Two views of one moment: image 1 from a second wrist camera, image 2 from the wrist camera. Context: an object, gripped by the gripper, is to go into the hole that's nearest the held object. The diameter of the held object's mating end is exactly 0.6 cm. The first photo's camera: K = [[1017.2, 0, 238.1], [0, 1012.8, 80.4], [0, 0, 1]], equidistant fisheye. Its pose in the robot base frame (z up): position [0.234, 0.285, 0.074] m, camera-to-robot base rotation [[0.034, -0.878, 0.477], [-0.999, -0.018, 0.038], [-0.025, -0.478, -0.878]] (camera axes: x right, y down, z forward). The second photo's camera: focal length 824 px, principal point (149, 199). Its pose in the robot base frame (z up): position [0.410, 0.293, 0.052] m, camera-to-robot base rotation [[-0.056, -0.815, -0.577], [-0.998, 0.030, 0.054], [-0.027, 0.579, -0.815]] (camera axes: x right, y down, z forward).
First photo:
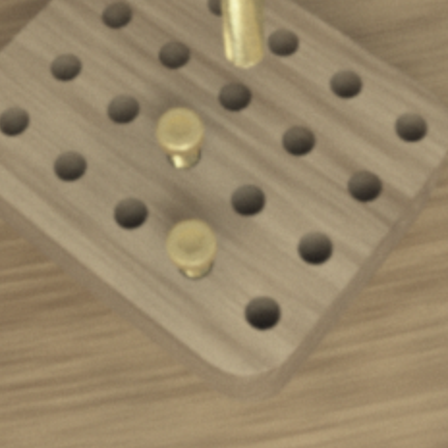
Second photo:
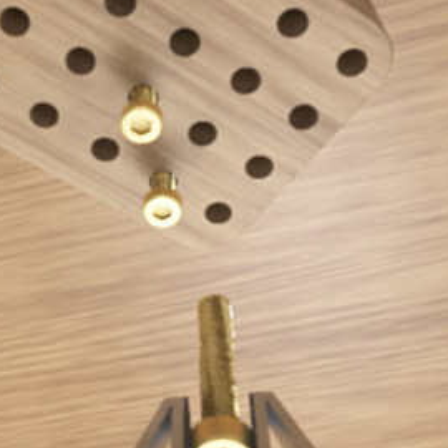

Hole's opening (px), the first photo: (248, 200)
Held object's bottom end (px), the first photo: (244, 50)
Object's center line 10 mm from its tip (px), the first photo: (243, 14)
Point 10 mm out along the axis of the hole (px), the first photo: (247, 181)
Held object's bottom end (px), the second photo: (213, 305)
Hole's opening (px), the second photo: (202, 133)
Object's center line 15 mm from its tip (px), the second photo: (217, 368)
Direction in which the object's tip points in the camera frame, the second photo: [0.03, -0.58, 0.82]
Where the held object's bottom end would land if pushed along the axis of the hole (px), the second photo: (204, 133)
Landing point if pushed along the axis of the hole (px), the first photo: (250, 199)
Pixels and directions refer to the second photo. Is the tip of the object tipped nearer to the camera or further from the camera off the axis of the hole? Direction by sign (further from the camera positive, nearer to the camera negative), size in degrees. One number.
0
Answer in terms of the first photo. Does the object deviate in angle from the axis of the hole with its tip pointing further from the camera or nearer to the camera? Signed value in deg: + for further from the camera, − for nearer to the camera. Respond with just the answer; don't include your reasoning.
0
